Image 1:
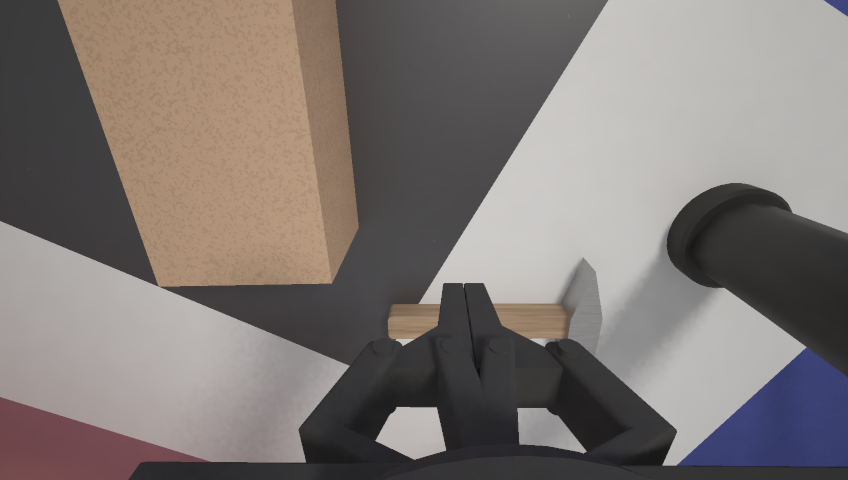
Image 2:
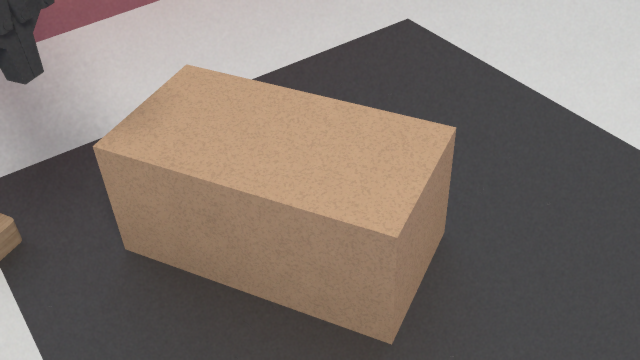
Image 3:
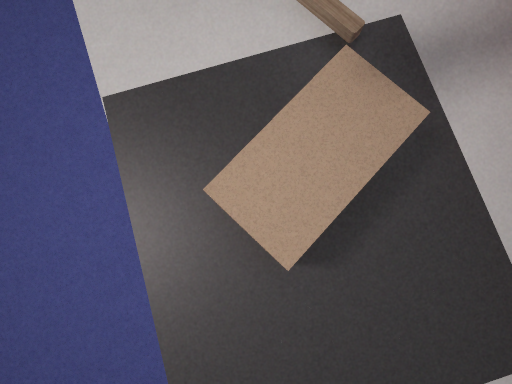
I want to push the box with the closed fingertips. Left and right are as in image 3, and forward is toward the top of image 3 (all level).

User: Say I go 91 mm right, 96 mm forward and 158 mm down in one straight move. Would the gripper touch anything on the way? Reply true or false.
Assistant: false
